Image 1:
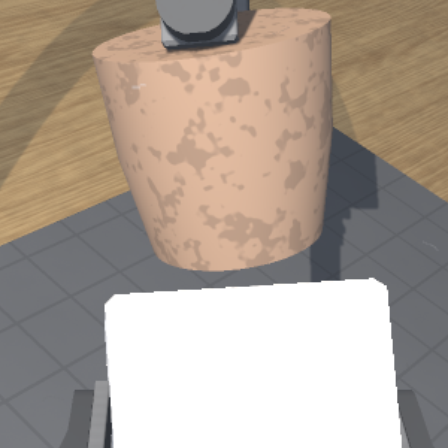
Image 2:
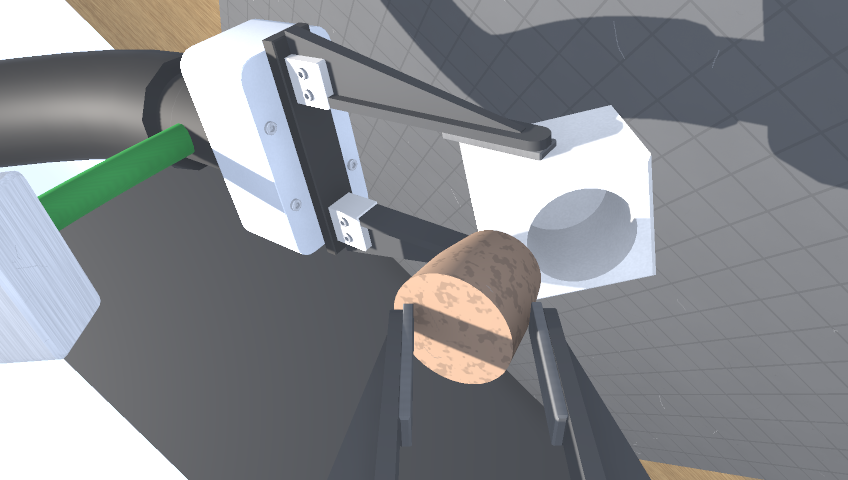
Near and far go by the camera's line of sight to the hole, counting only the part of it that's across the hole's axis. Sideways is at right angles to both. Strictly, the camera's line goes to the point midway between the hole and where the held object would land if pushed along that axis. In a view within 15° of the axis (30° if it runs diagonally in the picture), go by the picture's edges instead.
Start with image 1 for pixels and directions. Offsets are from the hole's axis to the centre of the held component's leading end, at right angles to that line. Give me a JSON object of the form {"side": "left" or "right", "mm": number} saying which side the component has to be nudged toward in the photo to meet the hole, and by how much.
{"side": "left", "mm": 3.0}
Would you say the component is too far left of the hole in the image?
No
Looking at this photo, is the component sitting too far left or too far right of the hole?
It's sitting too far right.
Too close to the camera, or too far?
Too close.
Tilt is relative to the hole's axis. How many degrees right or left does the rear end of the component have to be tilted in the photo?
3° right.
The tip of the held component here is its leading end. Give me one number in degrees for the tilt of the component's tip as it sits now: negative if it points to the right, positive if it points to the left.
-3°
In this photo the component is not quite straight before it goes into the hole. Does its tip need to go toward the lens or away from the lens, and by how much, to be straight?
Toward the lens, 31°
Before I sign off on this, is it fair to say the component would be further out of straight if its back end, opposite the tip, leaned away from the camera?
No
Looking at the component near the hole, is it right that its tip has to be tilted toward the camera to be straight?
Yes
